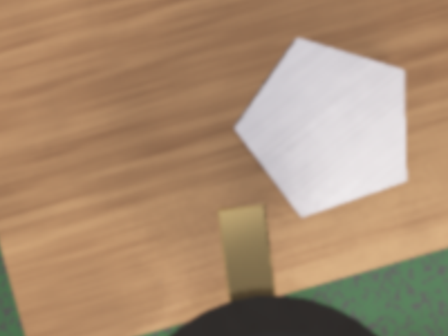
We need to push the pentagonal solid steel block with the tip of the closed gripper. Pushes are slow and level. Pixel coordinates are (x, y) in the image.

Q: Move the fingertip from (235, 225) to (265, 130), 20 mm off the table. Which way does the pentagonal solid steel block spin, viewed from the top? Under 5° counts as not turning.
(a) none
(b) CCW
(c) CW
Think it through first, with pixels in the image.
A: In the image, it goes mostly up.
The center of mass is at (325, 125).
The push's line passes left of the center of mass.
Pushing up, left of the center of mass, turns it clockwise.
Answer: c
